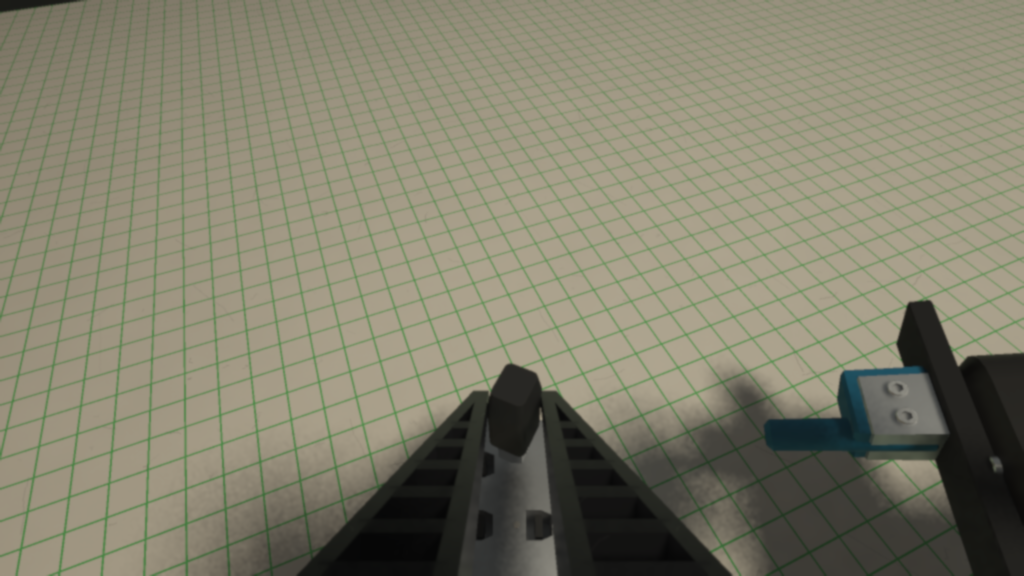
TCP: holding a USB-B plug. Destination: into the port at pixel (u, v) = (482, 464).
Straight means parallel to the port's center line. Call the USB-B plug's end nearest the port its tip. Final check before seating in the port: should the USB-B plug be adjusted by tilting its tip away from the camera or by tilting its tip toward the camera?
It should be adjusted by tilting its tip 4° away from the camera.

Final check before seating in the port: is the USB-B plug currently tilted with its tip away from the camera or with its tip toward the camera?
It is tilted with its tip 4° toward the camera.

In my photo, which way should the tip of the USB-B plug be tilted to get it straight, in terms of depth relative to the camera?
Away from the camera

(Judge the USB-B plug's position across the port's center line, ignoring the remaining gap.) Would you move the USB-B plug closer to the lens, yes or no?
No

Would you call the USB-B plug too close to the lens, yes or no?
Yes

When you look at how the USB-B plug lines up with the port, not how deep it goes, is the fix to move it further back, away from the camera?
Yes

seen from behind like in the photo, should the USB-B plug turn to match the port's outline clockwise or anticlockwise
anticlockwise

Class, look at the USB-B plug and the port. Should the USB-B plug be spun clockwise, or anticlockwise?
anticlockwise

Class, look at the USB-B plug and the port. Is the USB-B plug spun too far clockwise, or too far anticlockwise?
clockwise

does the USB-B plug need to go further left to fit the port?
yes
